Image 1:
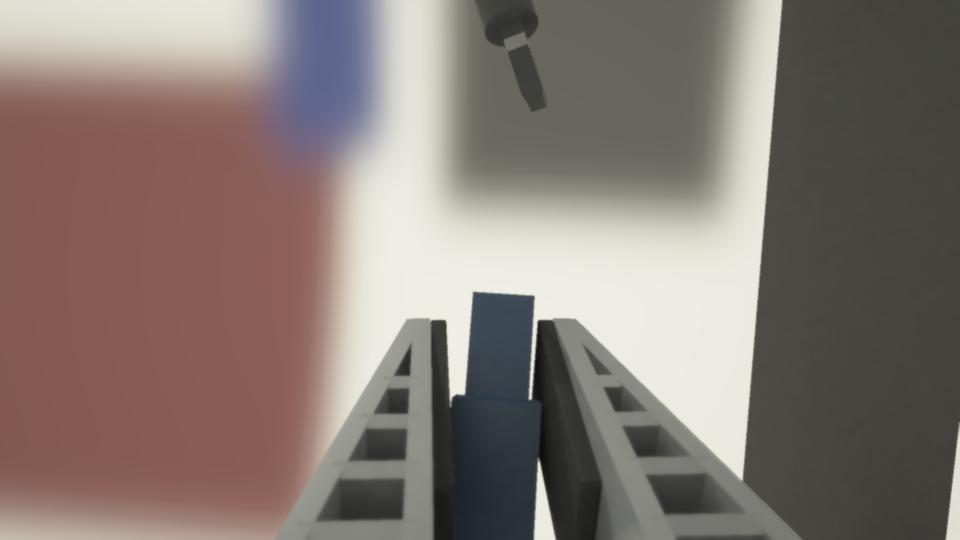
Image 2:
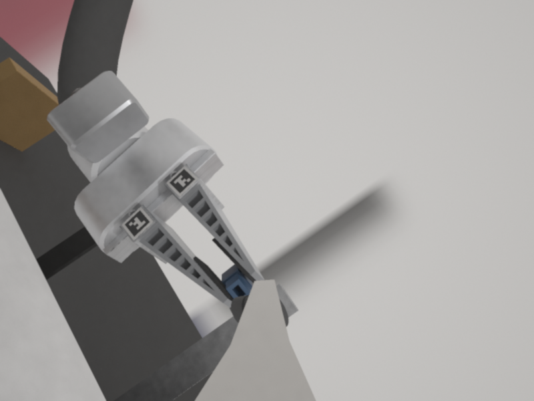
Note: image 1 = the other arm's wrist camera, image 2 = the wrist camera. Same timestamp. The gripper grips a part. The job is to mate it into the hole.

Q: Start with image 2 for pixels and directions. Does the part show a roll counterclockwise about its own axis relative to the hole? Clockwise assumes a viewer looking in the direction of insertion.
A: no
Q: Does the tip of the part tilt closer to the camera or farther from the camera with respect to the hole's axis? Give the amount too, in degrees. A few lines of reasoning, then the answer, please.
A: Tip at [234, 311]
10 mm back along its center line: [240, 311]
If it were straight, that would be at [235, 319]
The difference has a component of 6.6 px closer to the camera
At about 2.39 px/mm, that's 6.6 / 2.39 = 2.8 mm
Its rear end leans asin(2.8 / 10) = 16° that way, so its tip points farther from the camera
So: 16° farther
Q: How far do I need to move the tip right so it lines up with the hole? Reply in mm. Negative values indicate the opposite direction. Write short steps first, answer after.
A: Tip at [234, 311], hole at [238, 291]
Gap along the axis ≈ 29.1 mm
Pushed straight in, it lands at [232, 293]
Its miss has a component of 6.6 px left
Scale that way ≈ 1.99 px/mm
Offset = 6.6 / 1.99 = 3.3 mm
So: +3.3
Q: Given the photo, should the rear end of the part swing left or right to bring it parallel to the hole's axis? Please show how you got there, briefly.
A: Tip at [234, 311]
10 mm back along its center line: [240, 311]
If it were straight, that would be at [235, 319]
The difference has a component of 6.2 px right
At about 2.46 px/mm, that's 6.2 / 2.46 = 2.5 mm
Its rear end leans asin(2.5 / 10) = 14° that way, so its tip points left
So: left
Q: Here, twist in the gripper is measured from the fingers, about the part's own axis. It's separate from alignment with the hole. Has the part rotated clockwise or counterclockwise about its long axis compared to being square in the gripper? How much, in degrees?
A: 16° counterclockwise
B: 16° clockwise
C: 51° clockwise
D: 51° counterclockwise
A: A
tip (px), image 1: [537, 105]
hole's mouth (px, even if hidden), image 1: [503, 302]
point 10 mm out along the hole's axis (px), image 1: [508, 232]
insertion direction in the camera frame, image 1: [-0.07, 0.96, -0.25]
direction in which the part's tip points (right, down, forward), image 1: [0.29, 0.95, -0.15]
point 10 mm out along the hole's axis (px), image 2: [239, 297]
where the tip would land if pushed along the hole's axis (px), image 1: [525, 301]
